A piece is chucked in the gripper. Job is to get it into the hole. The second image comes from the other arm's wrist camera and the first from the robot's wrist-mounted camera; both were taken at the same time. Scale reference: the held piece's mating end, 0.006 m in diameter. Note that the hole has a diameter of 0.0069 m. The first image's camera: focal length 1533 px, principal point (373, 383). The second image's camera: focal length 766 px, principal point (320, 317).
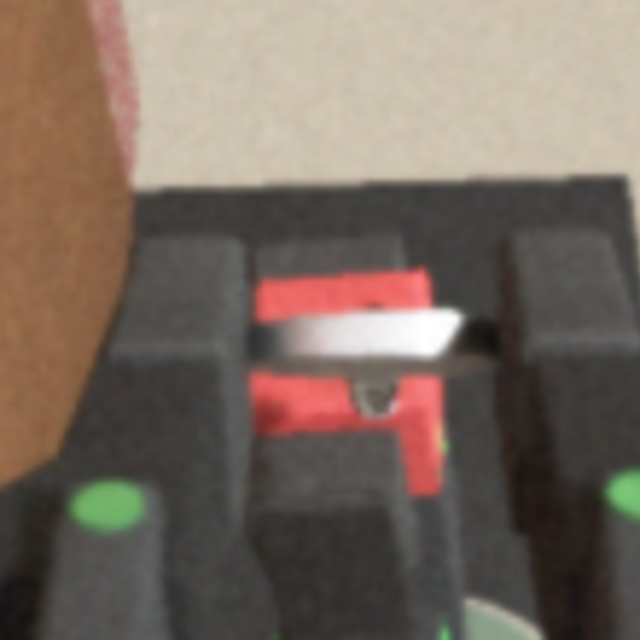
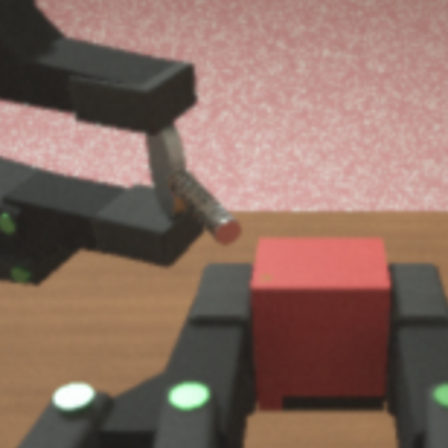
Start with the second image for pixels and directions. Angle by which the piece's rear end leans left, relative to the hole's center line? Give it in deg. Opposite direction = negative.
31
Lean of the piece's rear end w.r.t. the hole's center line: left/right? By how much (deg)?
31° left
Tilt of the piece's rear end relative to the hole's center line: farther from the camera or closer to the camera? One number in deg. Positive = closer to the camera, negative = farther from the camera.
3
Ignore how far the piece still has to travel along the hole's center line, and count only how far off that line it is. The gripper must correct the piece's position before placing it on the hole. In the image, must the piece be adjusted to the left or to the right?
To the right
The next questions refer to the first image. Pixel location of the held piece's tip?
(373, 394)
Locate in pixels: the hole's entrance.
(364, 321)
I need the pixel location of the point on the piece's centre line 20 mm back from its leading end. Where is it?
(373, 368)
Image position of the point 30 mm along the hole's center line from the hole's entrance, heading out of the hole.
(330, 148)
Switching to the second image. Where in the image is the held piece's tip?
(228, 232)
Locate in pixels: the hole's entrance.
(332, 272)
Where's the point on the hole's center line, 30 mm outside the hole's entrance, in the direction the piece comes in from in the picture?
(330, 209)
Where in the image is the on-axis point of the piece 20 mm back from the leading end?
(189, 190)
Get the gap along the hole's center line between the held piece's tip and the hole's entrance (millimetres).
11
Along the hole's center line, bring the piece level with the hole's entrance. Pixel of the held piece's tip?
(221, 258)
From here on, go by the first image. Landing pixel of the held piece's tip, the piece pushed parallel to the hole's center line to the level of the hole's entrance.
(385, 452)
